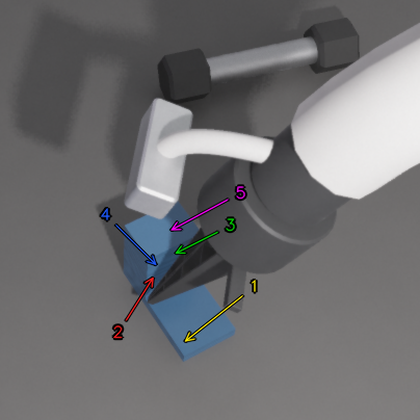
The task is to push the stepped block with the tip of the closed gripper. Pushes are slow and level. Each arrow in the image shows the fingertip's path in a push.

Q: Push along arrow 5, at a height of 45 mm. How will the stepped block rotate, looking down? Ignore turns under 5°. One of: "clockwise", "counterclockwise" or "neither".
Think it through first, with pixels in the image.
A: The push goes from (227, 199) to (171, 229).
In the image, it goes mostly left.
The center of mass is at (166, 266). Projected to the push's height, it's at (167, 253).
The push's line passes above the center of mass.
Pushing left, above the center of mass, turns it counterclockwise.
Answer: counterclockwise
